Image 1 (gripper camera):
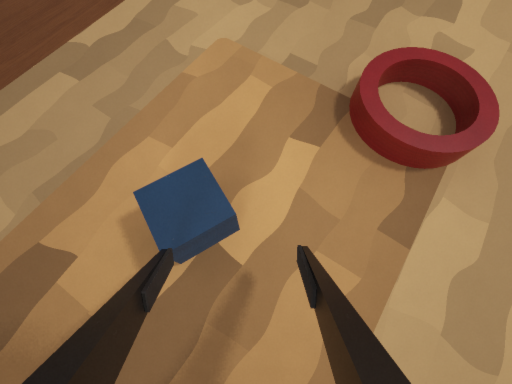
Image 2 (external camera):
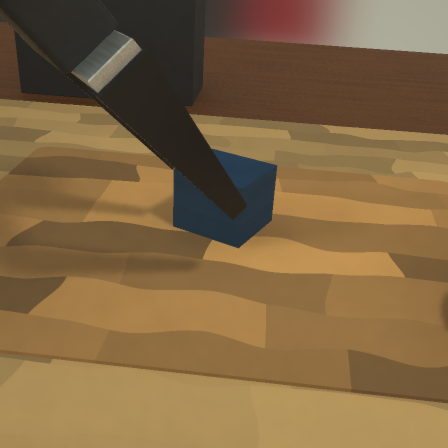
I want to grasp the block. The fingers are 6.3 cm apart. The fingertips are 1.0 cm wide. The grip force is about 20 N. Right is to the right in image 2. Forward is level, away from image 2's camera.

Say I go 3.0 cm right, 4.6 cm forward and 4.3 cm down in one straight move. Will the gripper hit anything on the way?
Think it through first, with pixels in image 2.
Path of the gripper's tip: (205, 184) to (252, 220)
Height above the table: 4.4 cm to 0.1 cm
After 0.7 cm, a finger hits the block at (176, 170).
Answer: Yes
